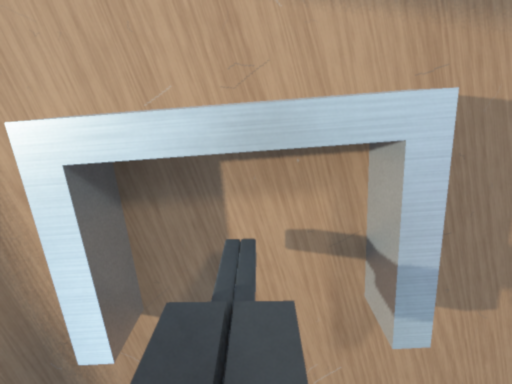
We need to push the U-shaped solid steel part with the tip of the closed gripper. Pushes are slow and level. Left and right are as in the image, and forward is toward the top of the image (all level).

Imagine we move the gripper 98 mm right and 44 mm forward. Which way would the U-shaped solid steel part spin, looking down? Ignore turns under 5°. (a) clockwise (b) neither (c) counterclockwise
c

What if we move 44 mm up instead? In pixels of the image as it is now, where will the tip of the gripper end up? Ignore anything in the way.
(231, 319)

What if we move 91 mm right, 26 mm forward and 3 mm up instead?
(475, 193)

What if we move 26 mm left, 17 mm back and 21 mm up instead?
(169, 314)
